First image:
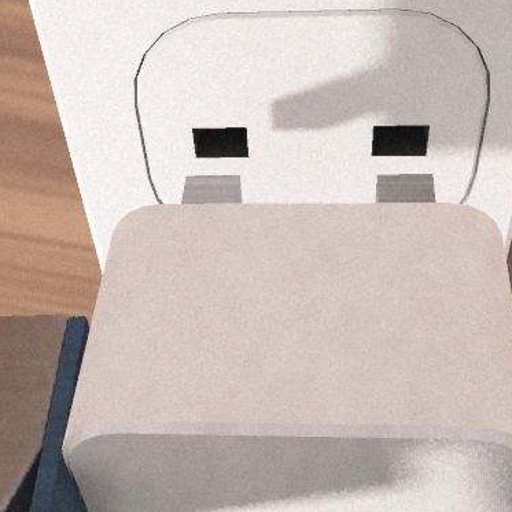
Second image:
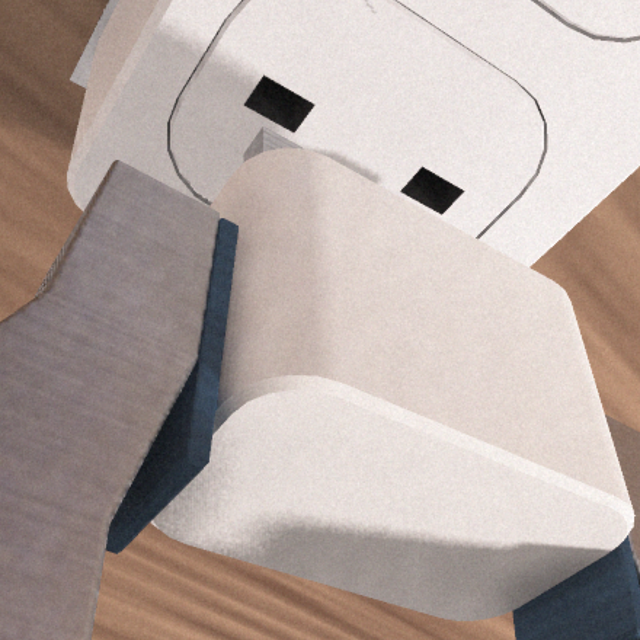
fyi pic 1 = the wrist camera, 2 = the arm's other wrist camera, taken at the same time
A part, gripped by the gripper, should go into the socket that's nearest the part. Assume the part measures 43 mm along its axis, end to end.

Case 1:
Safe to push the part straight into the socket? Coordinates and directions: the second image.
Yes. It's lined up and straight, so push it straight in.
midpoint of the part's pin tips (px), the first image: (308, 185)
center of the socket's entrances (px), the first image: (309, 142)
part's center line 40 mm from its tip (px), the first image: (297, 475)
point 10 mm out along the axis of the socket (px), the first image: (307, 194)
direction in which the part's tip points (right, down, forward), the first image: [0.06, -0.80, 0.60]
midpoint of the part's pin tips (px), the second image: (363, 196)
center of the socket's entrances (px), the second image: (359, 150)
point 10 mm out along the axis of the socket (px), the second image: (364, 204)
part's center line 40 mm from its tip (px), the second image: (394, 493)
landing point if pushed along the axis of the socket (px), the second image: (358, 150)
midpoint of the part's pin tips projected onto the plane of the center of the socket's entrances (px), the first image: (309, 141)
